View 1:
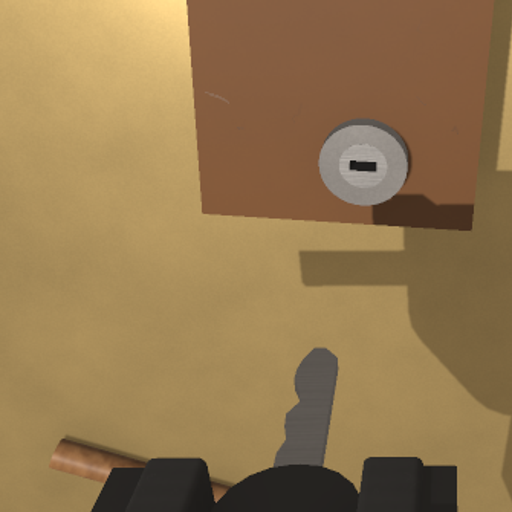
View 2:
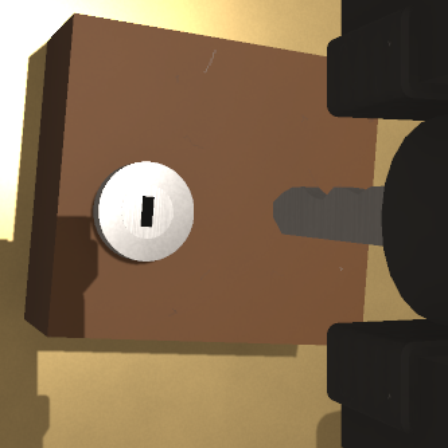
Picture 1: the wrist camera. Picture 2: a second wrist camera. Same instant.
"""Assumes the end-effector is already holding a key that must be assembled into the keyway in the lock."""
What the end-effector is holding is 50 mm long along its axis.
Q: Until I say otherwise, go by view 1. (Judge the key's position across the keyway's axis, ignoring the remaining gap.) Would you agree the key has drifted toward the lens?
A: No
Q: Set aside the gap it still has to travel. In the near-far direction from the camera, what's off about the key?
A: It's too far from the camera.
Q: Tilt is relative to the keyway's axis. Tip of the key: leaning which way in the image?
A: Left
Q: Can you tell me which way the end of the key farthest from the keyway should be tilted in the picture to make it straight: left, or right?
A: Left
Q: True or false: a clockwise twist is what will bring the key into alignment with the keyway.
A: True
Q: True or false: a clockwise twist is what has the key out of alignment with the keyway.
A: False
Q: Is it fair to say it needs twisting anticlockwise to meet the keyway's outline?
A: No
